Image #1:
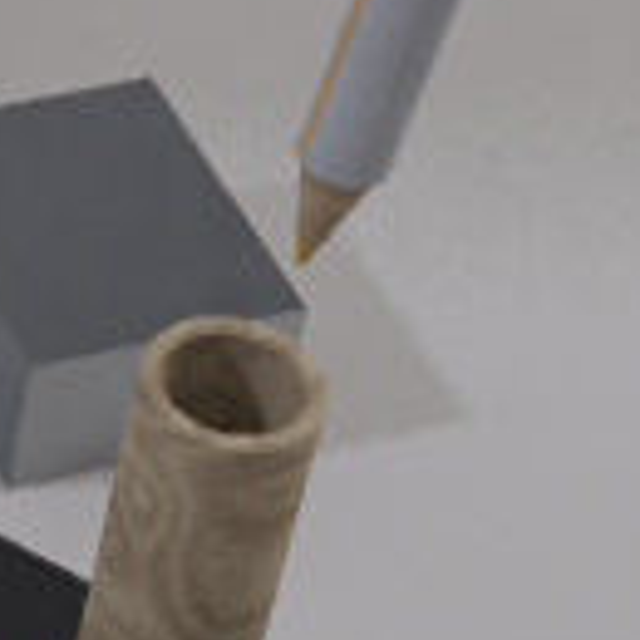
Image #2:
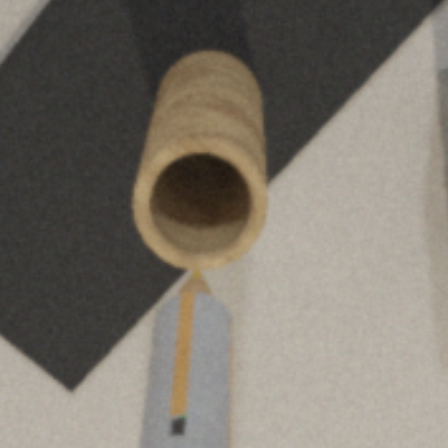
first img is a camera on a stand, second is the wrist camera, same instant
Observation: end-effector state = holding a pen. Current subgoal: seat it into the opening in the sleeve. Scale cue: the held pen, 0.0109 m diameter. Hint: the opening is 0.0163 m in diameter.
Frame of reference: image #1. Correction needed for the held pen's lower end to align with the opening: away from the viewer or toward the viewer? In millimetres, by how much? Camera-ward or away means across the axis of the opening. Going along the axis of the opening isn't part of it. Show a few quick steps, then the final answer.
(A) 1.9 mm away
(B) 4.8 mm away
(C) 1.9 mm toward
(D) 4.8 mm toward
Image #1: leading end at (299, 262), opening at (234, 380)
Image #2: leading end at (197, 273), opening at (200, 206)
Let g be the gap along the axis, d the offset away from image #1's camera, and s the offset to the right in image #1
s ≈ 3.8 mm
In image #1 it looks 14.4 mm out along the axis: 0.72 g + 0.69 d = 14.4
In image #2 it looks 0.5 mm across the axis (right is positive): 0.94 d - 0.34 s = 0.5
Solving: g = 18.2 mm, d = 1.9 mm
Answer: C

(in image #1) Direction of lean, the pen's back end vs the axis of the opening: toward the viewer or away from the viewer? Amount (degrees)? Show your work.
If it were straight, the pen would be seen about 48° from end-on
It's seen about 51° from end-on
Its back end leans 51 - 48 = 3° away from the viewer, so its leading end points toward the viewer
Answer: Away, 3°

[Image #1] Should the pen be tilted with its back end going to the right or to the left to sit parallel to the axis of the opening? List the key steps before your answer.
Leading end at (299, 262)
30 mm back along its center line: (381, 58)
If it were straight, that would be at (352, 58)
The difference has a component of 28.8 px to the right
At about 9.66 px/mm, that's 28.8 / 9.66 = 3.0 mm
Its back end leans asin(3.0 / 30) = 6° that way, so its leading end points to the left
Answer: Left
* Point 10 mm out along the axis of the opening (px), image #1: (249, 318)
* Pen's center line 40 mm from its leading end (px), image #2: (186, 426)
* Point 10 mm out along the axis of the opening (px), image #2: (198, 226)
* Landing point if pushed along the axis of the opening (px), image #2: (200, 232)
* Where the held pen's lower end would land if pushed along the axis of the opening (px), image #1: (270, 378)

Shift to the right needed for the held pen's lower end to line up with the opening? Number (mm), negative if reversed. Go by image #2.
-0.4
